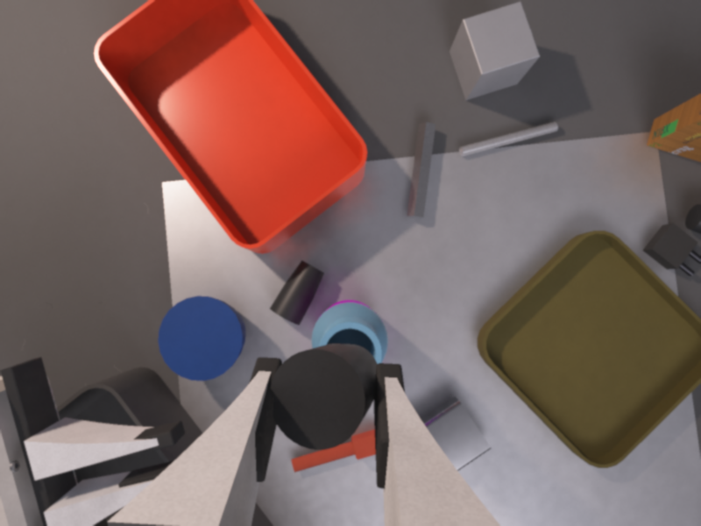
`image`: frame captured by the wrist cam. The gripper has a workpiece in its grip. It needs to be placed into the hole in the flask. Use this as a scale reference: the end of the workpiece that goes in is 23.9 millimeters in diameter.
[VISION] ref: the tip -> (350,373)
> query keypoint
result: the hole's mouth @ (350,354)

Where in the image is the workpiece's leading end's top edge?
(350,344)

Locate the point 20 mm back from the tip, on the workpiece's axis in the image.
(336,383)

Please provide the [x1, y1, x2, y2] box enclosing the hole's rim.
[324, 328, 375, 380]

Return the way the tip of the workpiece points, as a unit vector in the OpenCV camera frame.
[0.23, 0.05, 0.97]

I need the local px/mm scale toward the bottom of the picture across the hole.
2.1

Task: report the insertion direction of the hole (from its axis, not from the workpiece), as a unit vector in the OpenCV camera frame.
[0.01, 0.06, 1.00]

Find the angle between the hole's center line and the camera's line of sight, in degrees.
7

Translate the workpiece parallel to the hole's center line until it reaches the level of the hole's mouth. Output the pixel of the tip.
(350,348)

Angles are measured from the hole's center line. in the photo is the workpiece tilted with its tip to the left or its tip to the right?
right

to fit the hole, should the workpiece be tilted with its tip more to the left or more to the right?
left

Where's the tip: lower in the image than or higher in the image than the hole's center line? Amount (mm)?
2.8 mm higher

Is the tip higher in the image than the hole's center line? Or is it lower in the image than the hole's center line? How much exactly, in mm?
2.8 mm higher

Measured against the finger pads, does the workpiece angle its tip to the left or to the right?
Right

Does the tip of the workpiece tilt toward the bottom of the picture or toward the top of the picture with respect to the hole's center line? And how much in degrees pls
0°
